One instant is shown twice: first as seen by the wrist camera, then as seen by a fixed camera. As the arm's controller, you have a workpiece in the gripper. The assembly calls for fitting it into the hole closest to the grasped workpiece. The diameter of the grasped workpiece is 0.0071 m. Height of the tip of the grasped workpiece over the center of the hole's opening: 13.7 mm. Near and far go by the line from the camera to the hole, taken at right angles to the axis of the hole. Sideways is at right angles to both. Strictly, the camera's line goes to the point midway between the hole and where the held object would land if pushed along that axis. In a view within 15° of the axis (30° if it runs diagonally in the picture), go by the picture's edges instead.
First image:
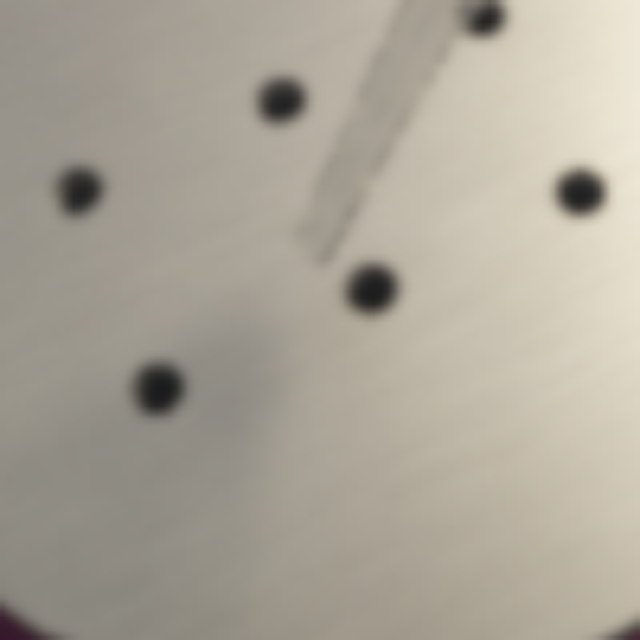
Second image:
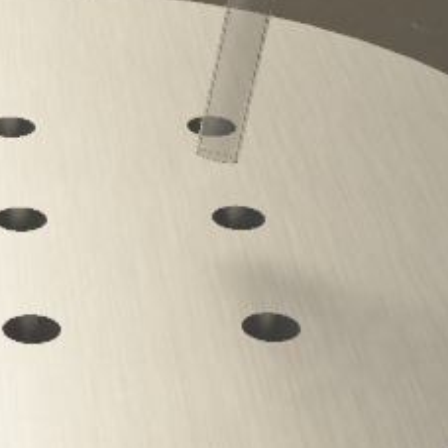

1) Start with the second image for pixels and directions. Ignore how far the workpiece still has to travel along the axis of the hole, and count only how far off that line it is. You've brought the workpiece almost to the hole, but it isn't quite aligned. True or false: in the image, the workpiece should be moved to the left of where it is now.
False

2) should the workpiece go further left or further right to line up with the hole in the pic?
further right

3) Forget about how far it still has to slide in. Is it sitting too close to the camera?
Yes

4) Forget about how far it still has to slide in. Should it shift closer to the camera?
No
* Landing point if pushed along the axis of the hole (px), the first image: (325, 276)
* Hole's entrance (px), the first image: (371, 288)
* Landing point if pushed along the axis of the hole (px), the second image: (213, 233)
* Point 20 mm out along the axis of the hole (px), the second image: (244, 106)
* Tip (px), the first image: (315, 240)
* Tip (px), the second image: (216, 157)
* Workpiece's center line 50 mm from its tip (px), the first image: (383, 106)
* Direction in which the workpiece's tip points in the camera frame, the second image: [-0.20, 0.97, 0.11]
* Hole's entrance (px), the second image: (238, 217)

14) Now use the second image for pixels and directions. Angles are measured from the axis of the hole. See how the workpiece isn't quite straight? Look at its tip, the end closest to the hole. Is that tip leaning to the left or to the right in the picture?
Left

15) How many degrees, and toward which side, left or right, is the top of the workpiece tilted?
9 degrees, right

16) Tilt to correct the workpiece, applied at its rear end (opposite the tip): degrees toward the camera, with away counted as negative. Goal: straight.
14°
